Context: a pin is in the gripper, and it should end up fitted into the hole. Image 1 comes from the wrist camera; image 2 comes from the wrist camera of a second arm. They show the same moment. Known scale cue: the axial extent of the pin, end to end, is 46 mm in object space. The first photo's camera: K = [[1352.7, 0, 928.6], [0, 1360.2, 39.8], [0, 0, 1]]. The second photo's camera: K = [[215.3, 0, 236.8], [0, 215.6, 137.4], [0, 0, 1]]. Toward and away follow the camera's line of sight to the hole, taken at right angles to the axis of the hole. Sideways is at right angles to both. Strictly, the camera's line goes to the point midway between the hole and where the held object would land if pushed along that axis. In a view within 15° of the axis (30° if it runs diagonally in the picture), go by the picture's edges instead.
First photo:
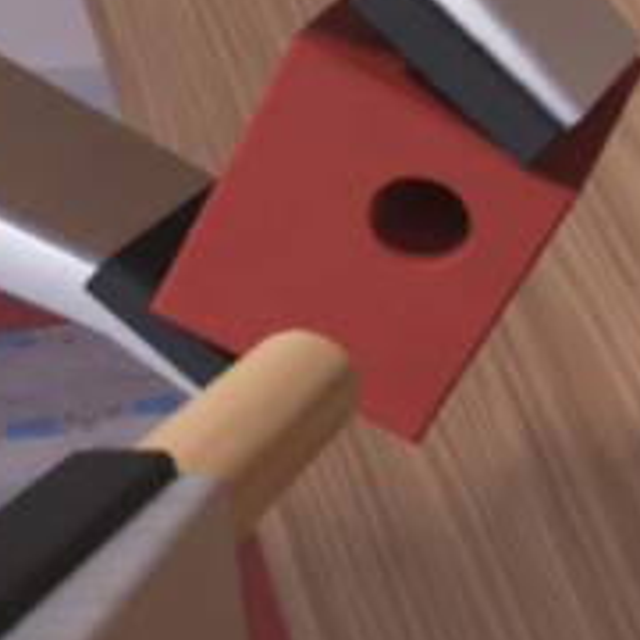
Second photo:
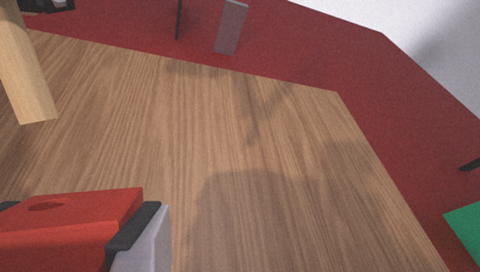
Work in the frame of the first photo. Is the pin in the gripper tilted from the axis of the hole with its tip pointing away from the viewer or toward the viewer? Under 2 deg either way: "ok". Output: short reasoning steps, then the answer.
Tip at [301, 386]
10 mm back along its center line: [237, 447]
If it were straight, that would be at [238, 474]
The difference has a component of 20.1 px toward the viewer
At about 11.11 px/mm, that's 20.1 / 11.11 = 1.8 mm
Its back end leans asin(1.8 / 10) = 10° that way, so its tip points away from the viewer
=> away
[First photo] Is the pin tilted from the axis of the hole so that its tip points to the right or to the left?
right
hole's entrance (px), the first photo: [420, 222]
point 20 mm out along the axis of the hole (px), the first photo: [331, 346]
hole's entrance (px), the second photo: [49, 204]
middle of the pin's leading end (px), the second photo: [40, 121]
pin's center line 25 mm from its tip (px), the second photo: [4, 30]
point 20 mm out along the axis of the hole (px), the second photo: [42, 138]
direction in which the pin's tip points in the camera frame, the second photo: [0.18, 0.96, 0.22]
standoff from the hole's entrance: 25.3 mm
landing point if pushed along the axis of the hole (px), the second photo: [49, 204]
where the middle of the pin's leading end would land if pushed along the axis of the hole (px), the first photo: [419, 222]
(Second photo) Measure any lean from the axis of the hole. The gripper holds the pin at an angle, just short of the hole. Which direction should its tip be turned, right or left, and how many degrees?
Left, 12 degrees
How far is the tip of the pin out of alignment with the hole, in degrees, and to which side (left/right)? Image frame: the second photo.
12 degrees, right
